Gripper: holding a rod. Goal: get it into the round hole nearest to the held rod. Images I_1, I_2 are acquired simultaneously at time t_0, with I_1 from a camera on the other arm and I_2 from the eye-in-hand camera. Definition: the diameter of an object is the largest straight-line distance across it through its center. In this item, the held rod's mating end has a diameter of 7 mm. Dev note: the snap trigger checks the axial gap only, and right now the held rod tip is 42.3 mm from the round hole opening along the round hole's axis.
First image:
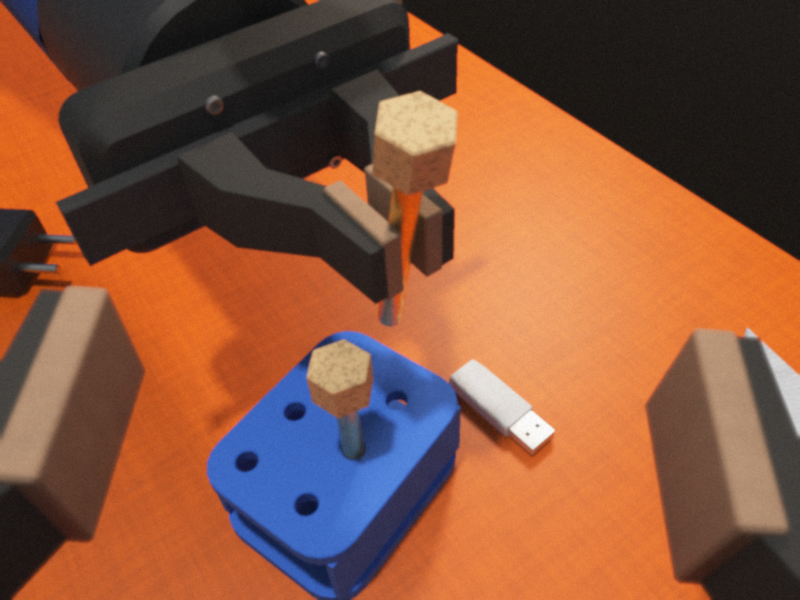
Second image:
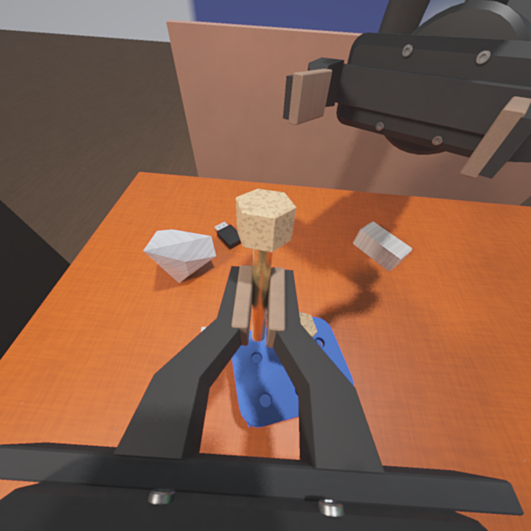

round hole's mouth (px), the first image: [396, 399]
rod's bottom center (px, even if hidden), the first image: [389, 317]
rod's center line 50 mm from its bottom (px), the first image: [405, 205]
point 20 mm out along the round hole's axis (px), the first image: [393, 363]
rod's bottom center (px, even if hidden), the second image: [258, 336]
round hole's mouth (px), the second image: [256, 357]
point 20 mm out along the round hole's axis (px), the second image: [257, 348]
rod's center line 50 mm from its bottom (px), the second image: [262, 265]
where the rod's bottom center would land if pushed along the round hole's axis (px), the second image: [256, 357]
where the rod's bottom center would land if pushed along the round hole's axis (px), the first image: [396, 400]
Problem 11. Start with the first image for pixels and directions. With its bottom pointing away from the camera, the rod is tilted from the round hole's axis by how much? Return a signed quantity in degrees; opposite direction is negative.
10
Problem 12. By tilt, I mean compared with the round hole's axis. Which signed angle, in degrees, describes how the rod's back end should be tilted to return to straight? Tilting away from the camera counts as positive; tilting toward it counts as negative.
+10°
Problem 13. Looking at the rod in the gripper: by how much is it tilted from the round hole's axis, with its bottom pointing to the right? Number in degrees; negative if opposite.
-7
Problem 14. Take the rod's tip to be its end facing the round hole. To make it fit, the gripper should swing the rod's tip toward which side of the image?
Right
